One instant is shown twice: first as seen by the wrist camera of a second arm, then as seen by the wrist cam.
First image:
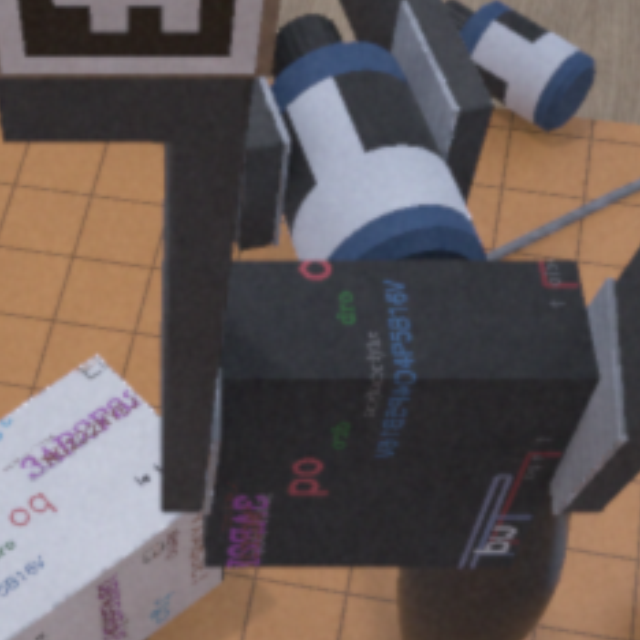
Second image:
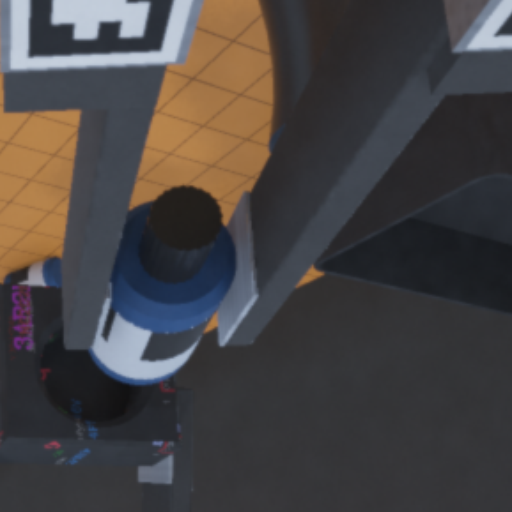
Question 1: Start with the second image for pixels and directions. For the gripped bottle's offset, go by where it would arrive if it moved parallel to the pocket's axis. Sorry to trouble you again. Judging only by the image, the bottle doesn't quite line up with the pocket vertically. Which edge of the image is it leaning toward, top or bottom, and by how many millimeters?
Top, 3 mm
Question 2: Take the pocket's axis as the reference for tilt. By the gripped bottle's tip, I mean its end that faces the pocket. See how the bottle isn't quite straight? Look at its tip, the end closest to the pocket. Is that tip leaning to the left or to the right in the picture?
Right
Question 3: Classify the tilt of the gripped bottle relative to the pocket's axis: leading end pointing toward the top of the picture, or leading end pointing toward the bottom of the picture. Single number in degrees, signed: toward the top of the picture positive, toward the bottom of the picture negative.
2
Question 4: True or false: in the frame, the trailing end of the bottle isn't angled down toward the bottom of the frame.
False
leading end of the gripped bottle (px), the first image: [409, 303]
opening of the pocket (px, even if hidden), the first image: [378, 361]
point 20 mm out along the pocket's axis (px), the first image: [367, 247]
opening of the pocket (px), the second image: [95, 367]
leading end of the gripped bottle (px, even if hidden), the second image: [137, 337]
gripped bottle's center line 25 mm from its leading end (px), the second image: [157, 288]
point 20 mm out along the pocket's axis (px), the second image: [127, 333]
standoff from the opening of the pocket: 12 mm
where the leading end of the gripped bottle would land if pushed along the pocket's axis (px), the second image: [117, 358]
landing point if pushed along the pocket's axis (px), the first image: [417, 374]
